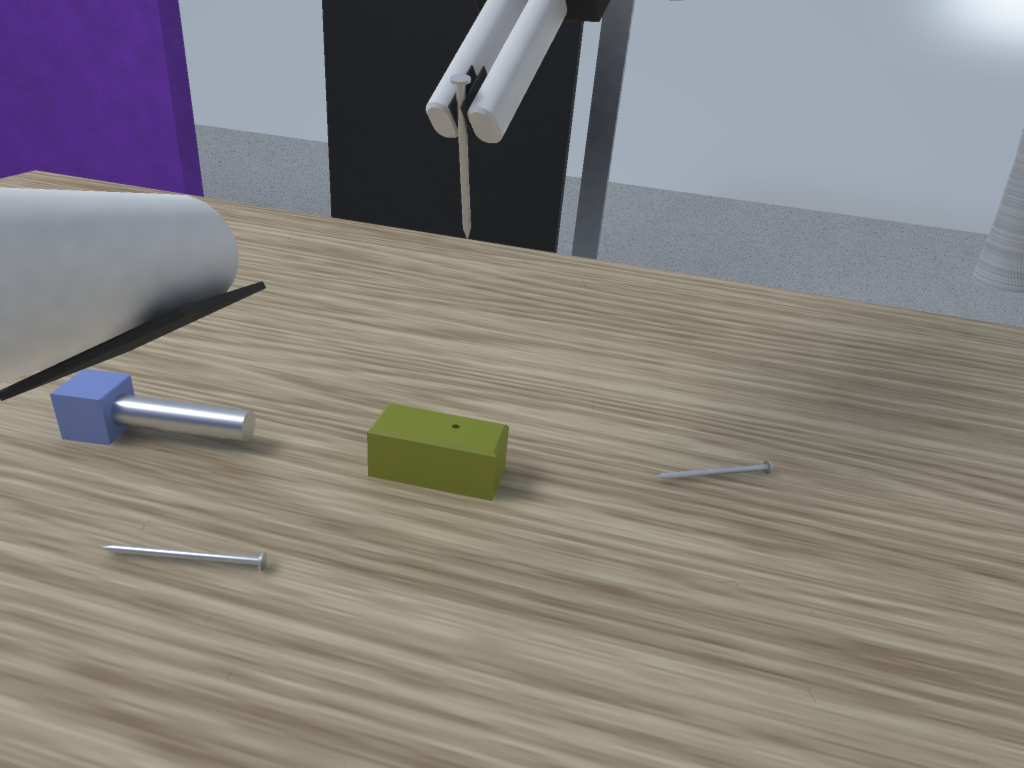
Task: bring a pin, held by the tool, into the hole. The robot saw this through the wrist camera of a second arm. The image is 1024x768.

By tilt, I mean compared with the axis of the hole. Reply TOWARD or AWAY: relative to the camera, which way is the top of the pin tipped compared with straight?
TOWARD
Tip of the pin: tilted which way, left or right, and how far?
5° to the right
